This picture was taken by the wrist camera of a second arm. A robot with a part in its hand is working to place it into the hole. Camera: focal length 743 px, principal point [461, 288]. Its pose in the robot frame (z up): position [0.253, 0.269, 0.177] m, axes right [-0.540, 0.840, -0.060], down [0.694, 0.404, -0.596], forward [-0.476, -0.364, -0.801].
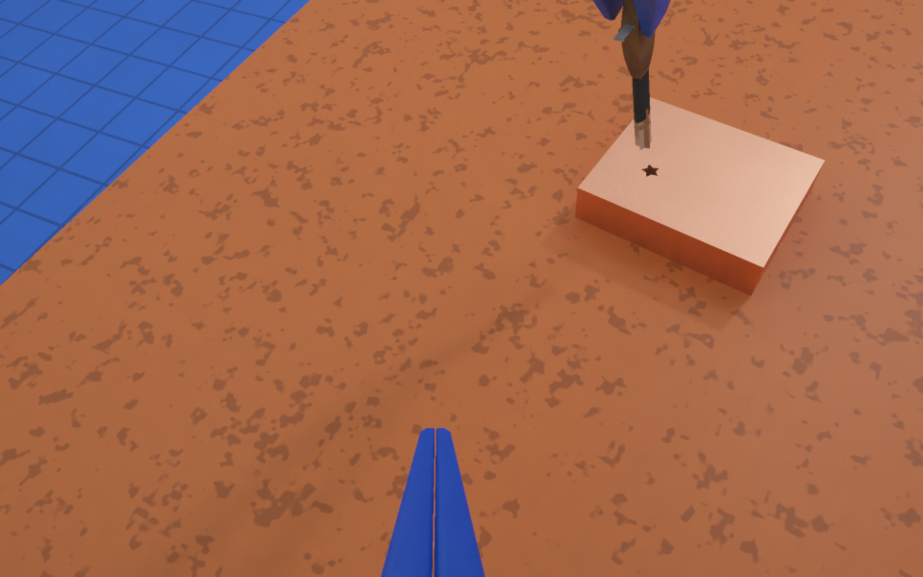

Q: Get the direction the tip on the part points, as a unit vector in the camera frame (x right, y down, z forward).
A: [0.22, 0.63, 0.74]

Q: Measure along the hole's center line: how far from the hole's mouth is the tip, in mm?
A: 17.3 mm

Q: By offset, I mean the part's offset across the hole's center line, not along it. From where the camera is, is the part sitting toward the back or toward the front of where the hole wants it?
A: front

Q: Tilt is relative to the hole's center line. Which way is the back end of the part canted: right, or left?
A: It's canted left.

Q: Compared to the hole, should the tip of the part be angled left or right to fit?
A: Left.

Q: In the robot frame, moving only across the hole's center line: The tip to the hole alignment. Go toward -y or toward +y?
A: +y

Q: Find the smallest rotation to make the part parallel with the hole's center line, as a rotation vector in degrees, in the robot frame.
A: [-10, -2, 0]

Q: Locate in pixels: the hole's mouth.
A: [650, 170]

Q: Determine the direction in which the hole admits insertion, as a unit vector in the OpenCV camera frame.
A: [0.06, 0.60, 0.80]

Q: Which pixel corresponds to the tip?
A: [643, 145]

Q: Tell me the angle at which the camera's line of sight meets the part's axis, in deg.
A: 50

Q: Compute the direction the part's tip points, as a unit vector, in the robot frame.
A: [-0.03, 0.17, -0.98]

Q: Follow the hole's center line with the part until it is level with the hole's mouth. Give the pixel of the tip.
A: [635, 188]

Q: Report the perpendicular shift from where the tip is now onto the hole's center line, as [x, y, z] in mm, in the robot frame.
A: [-9.0, 0.7, 0.0]

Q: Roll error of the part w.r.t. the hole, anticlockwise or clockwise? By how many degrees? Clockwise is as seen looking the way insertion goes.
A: 0°

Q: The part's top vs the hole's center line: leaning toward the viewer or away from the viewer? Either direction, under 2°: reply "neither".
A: neither

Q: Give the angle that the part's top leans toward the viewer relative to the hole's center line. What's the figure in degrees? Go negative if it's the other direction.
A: -1

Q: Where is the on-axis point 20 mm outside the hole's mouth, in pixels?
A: [660, 119]

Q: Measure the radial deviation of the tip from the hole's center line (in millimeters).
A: 9.0

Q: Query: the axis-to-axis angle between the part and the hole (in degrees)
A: 10
